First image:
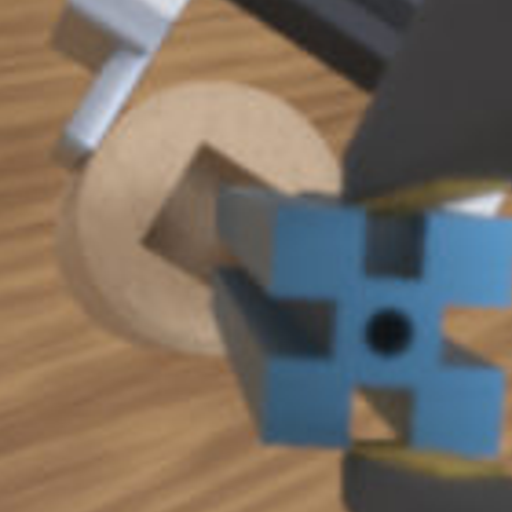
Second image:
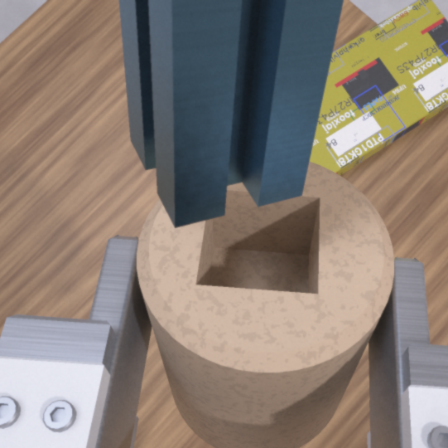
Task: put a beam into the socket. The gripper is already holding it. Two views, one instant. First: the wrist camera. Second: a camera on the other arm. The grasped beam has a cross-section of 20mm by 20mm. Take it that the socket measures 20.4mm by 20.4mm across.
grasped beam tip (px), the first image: (277, 252)
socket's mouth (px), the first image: (222, 224)
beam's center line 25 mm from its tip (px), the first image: (290, 262)
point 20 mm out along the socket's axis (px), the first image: (245, 216)
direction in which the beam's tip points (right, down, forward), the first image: [-0.04, -0.10, 0.99]
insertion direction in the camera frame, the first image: [-0.17, 0.00, 0.98]
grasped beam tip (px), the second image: (214, 167)
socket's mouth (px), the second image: (261, 238)
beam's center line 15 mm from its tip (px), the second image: (219, 81)
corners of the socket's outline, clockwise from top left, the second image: (210, 188), (320, 197), (318, 294), (195, 284)
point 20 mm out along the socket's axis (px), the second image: (266, 162)
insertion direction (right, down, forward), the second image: [-0.07, 0.54, 0.84]
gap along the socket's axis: 16 mm
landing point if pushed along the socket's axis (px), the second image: (218, 228)
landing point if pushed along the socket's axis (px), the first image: (256, 256)
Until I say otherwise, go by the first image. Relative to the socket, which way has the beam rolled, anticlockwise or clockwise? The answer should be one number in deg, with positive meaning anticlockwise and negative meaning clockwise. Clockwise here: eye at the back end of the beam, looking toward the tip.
+29
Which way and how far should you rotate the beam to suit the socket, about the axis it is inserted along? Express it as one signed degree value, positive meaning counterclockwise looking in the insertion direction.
-29°
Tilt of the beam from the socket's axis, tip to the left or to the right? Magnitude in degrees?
8° right
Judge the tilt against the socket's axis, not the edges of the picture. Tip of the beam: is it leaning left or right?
Right.
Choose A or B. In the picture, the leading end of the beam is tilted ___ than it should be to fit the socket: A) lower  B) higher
B
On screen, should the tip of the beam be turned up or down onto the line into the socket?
down
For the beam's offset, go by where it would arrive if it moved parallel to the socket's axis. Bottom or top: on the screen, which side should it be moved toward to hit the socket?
top
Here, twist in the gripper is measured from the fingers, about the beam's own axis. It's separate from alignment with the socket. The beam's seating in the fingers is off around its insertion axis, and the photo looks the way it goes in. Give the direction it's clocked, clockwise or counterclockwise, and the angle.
clockwise, 3°
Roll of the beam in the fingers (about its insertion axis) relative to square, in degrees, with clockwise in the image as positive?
3°
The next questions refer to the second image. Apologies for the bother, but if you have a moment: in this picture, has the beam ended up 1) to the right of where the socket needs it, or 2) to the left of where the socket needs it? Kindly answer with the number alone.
2
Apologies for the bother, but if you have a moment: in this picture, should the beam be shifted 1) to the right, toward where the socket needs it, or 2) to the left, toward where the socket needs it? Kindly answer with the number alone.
1
